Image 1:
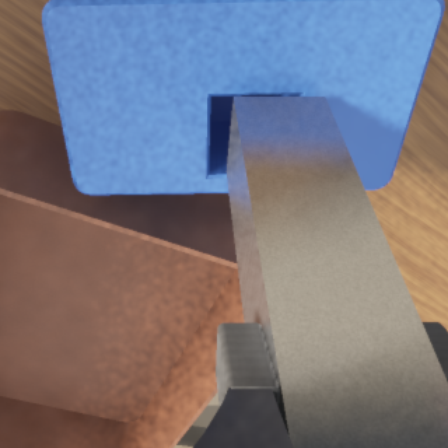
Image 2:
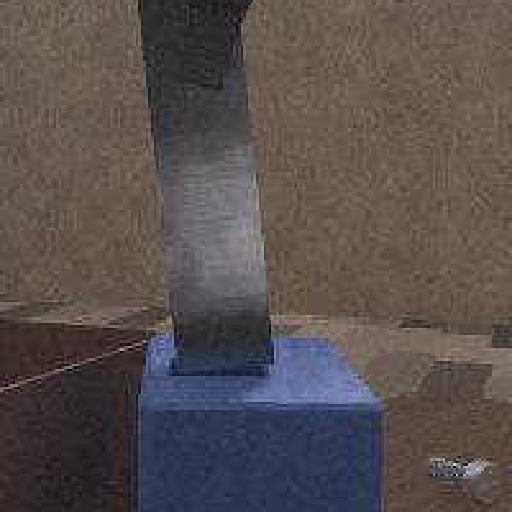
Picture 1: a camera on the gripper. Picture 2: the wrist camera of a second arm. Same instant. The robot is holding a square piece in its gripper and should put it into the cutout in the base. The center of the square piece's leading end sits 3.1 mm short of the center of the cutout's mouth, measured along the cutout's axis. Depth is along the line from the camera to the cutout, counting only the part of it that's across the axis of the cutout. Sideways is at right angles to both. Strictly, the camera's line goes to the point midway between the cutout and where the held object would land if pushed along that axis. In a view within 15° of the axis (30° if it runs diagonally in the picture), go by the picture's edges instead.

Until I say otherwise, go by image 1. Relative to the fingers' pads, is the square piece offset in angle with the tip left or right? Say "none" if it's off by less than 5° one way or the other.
none

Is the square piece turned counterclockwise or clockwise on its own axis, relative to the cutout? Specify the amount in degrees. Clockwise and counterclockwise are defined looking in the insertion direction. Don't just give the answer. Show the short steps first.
Across its tip, its midline runs from (229, 136) to (315, 136)
Matched to the cutout, that would run from (229, 137) to (315, 135)
So it's rolled about 1° clockwise
Answer: 1° clockwise

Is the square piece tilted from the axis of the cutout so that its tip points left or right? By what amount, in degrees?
2° right

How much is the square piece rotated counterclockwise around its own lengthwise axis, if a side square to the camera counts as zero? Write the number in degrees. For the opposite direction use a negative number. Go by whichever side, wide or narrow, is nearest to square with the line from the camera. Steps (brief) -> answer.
Across its tip, its midline runs from (229, 136) to (315, 136)
Square to the camera, that would run from (231, 149) to (315, 123)
So it's rolled about 20° clockwise
Answer: -20

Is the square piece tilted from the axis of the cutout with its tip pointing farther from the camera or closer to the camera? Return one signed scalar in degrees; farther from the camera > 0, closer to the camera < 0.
-6

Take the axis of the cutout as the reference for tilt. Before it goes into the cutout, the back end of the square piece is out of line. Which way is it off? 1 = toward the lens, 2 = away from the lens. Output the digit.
2

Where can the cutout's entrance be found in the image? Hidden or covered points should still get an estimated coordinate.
(252, 138)

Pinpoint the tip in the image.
(272, 136)

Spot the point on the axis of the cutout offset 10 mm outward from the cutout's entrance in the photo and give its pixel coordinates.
(256, 153)

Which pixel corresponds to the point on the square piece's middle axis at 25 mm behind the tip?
(285, 187)

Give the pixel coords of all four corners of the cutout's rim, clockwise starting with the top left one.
(210, 97), (300, 95), (289, 174), (209, 176)

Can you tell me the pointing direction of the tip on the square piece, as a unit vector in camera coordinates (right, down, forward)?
[-0.01, -0.74, 0.67]

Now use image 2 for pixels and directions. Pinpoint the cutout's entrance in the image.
(217, 367)

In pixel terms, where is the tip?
(225, 359)

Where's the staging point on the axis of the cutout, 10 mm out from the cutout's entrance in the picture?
(218, 332)

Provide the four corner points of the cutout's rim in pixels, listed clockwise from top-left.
(171, 358), (261, 359), (268, 376), (170, 375)

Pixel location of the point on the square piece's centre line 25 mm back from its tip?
(216, 271)

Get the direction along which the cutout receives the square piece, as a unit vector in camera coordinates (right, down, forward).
[-0.01, 1.00, 0.05]

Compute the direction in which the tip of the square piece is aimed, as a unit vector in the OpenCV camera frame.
[0.11, 0.99, 0.05]

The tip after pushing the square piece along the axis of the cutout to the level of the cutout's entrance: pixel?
(225, 370)

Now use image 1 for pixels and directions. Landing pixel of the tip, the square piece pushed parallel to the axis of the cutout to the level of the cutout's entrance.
(271, 132)
